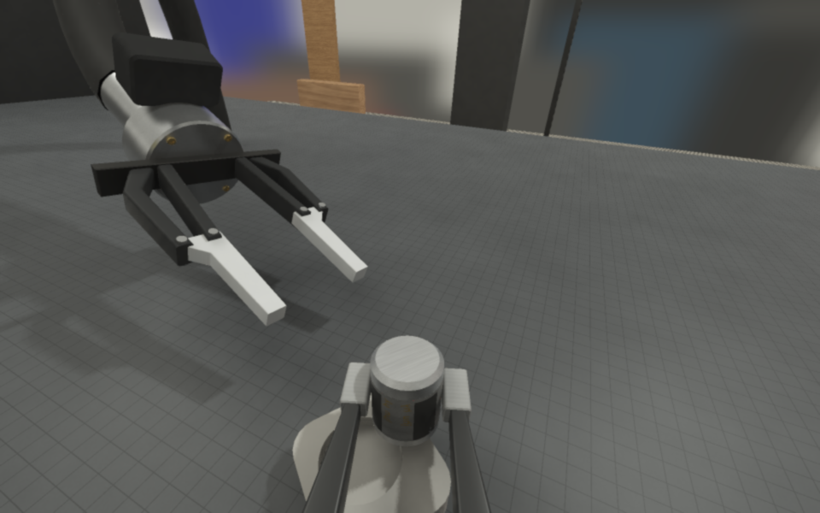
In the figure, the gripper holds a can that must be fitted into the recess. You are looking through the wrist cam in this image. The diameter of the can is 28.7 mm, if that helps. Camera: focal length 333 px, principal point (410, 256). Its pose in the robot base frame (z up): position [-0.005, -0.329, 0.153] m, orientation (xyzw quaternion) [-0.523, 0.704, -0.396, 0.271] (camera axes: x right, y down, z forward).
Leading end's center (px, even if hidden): (405, 417)
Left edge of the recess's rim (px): (318, 459)
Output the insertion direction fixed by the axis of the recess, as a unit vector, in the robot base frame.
[0.00, 0.00, -1.00]
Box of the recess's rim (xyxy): [318, 417, 402, 504]
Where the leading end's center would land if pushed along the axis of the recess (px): (405, 419)
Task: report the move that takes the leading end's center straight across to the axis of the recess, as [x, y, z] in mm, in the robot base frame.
[-9.5, 21.4, 0.0]
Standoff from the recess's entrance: 1 mm
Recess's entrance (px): (360, 456)
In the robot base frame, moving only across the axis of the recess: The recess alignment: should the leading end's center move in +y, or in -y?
+y
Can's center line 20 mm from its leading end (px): (406, 384)
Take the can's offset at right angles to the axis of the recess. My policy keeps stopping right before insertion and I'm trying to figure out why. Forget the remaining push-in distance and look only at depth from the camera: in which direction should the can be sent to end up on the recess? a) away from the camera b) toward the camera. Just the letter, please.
b
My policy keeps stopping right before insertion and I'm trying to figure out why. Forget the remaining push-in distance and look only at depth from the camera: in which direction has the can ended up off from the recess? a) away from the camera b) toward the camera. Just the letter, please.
a
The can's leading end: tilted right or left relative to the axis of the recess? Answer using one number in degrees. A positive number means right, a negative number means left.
0
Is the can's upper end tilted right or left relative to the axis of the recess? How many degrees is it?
0 degrees
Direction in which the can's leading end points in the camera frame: [-0.03, 0.89, 0.45]
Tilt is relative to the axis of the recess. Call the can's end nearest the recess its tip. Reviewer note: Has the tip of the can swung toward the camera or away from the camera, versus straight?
The tip has swung 6° toward the camera.
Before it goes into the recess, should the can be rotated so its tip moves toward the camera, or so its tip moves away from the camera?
It should be rotated so its tip moves away from the camera.
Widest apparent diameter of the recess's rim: 91 px
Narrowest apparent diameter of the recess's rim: 81 px
